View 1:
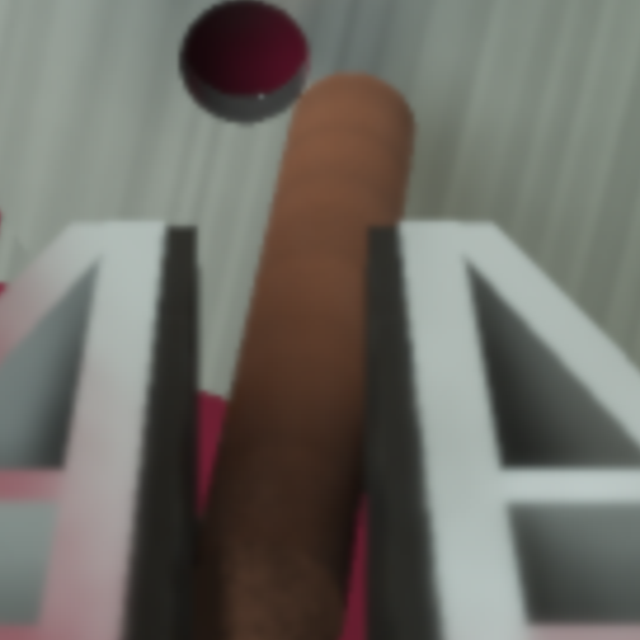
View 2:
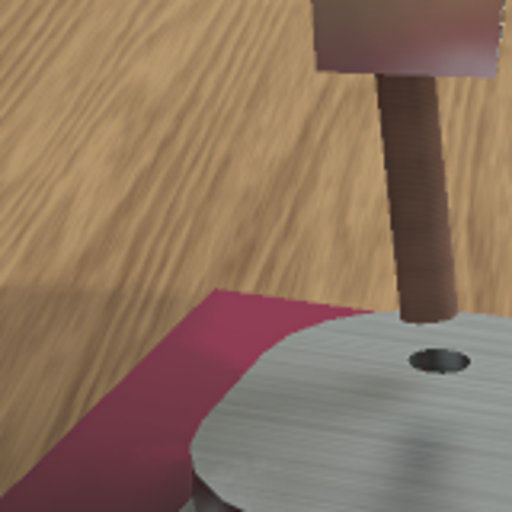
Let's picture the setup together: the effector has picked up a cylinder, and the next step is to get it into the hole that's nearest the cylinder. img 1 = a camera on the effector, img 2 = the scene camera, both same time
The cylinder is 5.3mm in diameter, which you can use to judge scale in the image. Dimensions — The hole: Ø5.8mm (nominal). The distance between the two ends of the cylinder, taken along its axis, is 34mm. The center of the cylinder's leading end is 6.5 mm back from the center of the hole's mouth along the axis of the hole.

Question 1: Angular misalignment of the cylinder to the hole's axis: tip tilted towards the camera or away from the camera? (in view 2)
towards

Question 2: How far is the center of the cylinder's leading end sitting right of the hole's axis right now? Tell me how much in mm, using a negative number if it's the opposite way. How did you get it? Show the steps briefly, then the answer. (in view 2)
Tip at [429, 315], hole at [439, 361]
Gap along the axis ≈ 6.5 mm
Pushed straight in, it lands at [427, 380]
Its miss has a component of 11.6 px left
Scale that way ≈ 10.86 px/mm
Offset = 11.6 / 10.86 = 1.1 mm
=> -1.1

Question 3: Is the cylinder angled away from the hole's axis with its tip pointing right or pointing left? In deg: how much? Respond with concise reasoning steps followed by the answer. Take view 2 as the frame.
Tip at [429, 315]
20 mm back along its center line: [407, 99]
If it were straight, that would be at [438, 104]
The difference has a component of 31.0 px left
At about 11.45 px/mm, that's 31.0 / 11.45 = 2.7 mm
Its tail end leans asin(2.7 / 20) = 8° that way, so its tip points right
=> 8 degrees right

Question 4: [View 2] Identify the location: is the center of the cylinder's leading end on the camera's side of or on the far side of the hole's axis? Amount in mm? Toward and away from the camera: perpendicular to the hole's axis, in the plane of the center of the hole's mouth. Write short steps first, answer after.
View 2: tip at [429, 315], hole at [439, 361]
View 1: tip at [353, 128], hole at [244, 61]
Let g be the gap along the axis, d the offset away from view 2's camera, and s the offset to the right in view 2
s ≈ -1.1 mm
In view 2 it looks 4.1 mm out along the axis: 0.92 g + 0.4 d = 4.1
In view 1 it looks 4.7 mm across the axis (right is positive): -1.0 d - 0.08 s = 4.7
Solving: g = 6.5 mm, d = -4.6 mm
=> 4.6 mm to the camera's side

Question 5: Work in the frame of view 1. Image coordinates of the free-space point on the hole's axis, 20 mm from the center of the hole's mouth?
[238, 226]

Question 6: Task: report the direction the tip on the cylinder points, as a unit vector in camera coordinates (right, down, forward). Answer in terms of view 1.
[0.11, -0.35, 0.93]

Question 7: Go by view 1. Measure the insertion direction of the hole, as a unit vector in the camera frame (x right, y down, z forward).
[0.00, -0.21, 0.98]

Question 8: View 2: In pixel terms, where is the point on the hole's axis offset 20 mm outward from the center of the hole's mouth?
[448, 158]

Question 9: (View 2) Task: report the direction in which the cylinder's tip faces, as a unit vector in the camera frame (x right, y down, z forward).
[0.13, 0.95, 0.29]

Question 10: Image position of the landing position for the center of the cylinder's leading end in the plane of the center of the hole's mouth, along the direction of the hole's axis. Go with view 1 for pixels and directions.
[349, 79]

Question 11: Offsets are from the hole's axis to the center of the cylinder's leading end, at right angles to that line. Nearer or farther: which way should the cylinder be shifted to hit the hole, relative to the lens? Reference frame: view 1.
Nearer
